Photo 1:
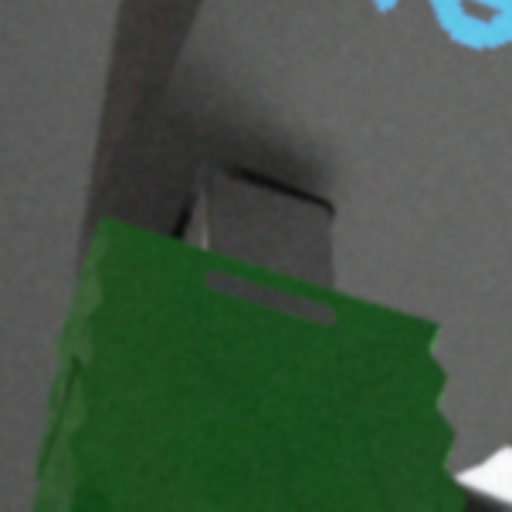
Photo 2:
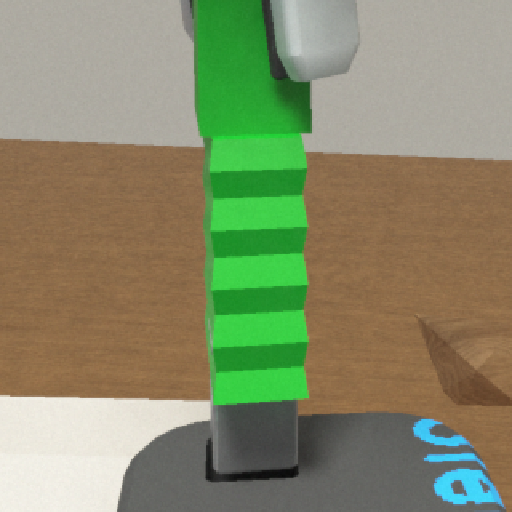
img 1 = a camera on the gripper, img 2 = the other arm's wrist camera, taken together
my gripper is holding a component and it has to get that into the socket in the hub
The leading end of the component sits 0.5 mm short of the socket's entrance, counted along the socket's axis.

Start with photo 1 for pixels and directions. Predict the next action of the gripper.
Roll the component 4 deg clockwise, as seen from its rear end. Then guide it straight in.
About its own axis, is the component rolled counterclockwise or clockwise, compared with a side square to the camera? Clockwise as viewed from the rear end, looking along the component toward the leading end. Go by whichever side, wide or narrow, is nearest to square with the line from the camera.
Clockwise
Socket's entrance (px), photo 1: [245, 242]
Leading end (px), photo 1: [249, 247]
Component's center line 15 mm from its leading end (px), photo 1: [246, 429]
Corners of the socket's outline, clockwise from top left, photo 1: [205, 152], [340, 204], [284, 332], [150, 280]
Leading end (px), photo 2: [253, 451]
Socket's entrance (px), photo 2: [251, 456]
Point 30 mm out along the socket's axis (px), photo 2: [246, 82]
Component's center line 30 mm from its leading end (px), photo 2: [248, 76]
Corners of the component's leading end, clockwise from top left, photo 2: [210, 434], [288, 429], [298, 468], [214, 475]
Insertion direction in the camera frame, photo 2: [0.00, 0.99, 0.11]
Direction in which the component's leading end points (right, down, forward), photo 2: [0.00, 0.99, 0.11]
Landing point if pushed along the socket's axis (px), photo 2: [253, 457]
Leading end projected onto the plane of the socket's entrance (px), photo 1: [249, 241]
